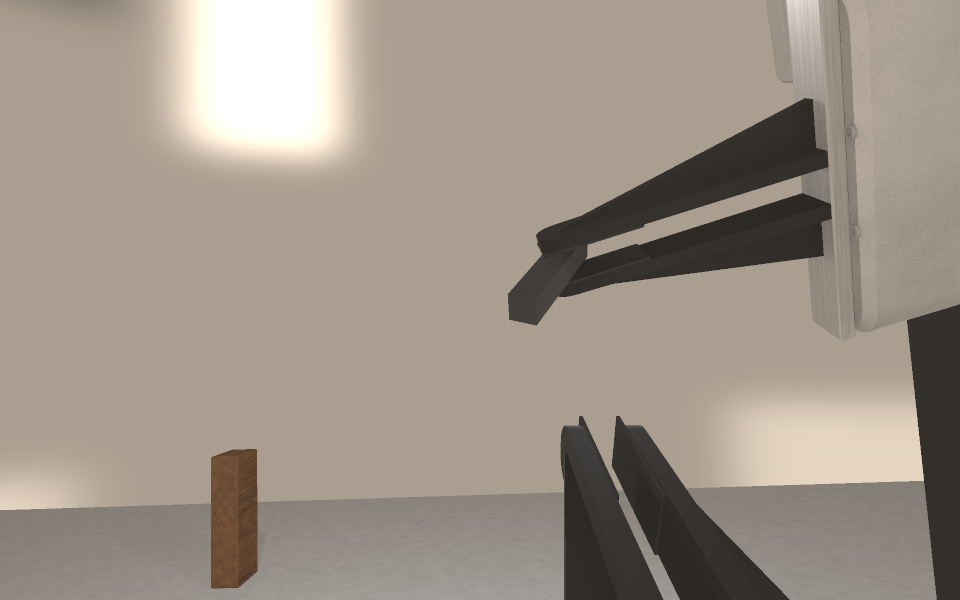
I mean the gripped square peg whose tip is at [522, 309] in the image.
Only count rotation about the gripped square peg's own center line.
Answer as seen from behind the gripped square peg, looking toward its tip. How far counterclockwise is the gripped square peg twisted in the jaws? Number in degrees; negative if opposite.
14.7
